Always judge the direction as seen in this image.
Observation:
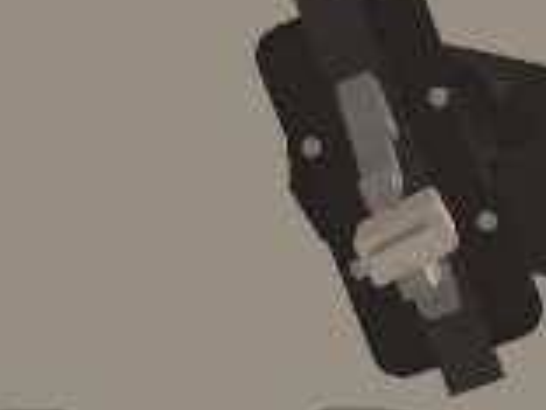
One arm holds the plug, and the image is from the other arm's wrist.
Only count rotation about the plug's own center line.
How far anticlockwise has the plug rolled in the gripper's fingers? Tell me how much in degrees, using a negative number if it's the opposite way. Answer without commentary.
6
